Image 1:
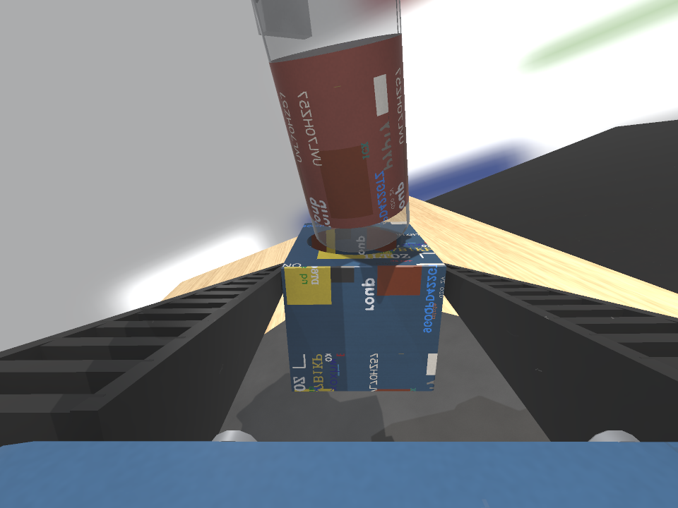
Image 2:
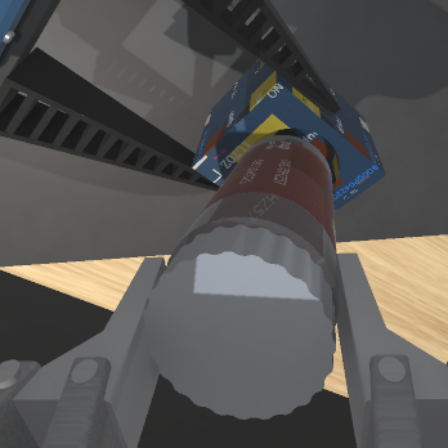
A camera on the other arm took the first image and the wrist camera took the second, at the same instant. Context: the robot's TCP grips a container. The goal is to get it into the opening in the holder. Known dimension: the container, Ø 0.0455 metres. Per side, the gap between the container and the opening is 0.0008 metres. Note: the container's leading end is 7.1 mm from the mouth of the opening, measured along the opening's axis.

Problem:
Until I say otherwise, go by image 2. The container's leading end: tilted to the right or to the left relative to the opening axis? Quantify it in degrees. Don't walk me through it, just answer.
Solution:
right, 6°

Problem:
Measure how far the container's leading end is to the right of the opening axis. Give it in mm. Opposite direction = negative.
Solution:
-3.9

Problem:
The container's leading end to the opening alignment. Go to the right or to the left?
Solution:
right

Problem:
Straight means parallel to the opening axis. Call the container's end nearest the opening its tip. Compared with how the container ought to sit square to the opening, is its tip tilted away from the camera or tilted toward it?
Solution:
Away from the camera
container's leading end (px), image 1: (361, 226)
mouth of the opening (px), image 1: (354, 239)
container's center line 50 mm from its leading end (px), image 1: (344, 116)
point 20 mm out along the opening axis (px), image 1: (354, 198)
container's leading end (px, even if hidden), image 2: (284, 180)
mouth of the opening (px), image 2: (291, 169)
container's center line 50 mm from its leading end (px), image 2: (269, 228)
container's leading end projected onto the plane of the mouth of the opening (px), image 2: (283, 171)
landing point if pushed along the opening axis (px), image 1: (361, 240)

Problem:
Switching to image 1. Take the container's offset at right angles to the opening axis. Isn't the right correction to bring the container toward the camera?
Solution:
No

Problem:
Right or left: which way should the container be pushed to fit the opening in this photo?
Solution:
It should be pushed to the left.

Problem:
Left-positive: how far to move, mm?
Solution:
3.5 mm
